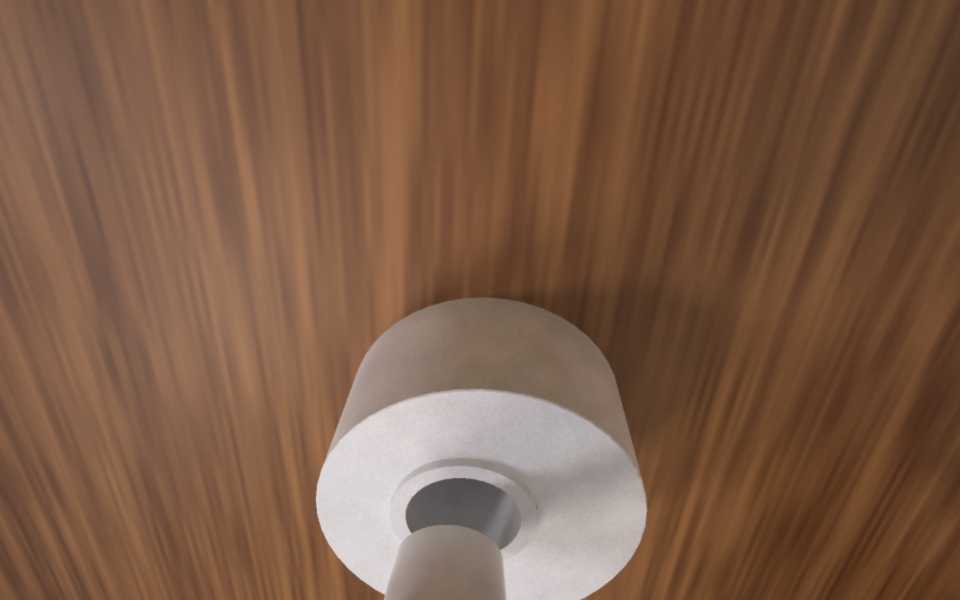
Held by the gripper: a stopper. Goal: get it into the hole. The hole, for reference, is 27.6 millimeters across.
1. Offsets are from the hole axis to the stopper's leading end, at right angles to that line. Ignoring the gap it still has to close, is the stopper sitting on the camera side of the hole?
No
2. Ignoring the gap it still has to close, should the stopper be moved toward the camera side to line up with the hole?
Yes
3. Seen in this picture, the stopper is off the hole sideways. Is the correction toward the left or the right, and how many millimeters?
Toward the right, 2.3 mm
